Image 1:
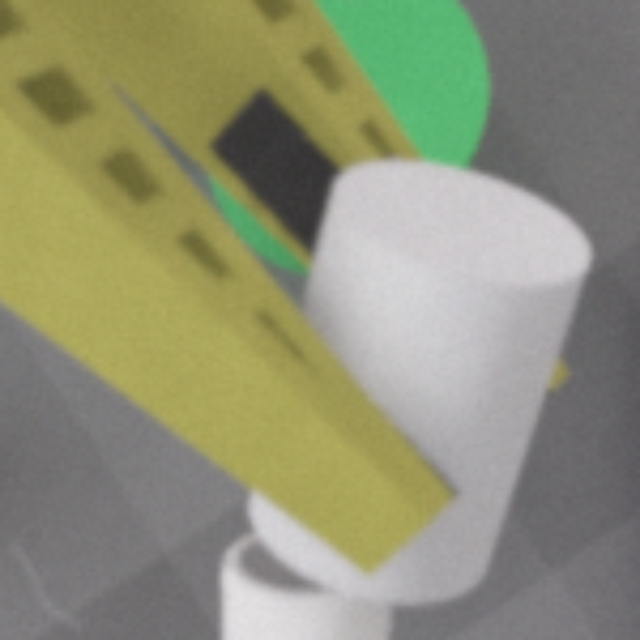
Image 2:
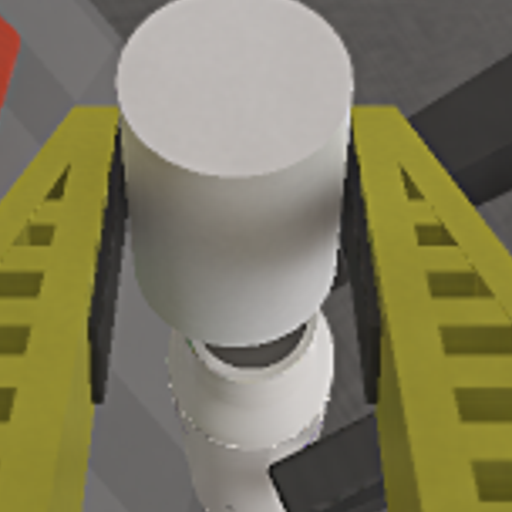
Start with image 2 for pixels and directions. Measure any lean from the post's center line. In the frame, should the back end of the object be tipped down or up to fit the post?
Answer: down
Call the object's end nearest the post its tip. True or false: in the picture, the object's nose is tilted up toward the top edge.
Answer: False
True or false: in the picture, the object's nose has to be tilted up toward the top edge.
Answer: True
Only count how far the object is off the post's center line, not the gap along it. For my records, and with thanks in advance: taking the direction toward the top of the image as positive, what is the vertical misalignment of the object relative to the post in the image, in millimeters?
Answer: +3.9 mm
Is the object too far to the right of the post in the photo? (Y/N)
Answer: N
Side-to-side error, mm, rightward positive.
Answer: -1.3 mm
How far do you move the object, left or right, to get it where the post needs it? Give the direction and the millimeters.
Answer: 1.3 mm right
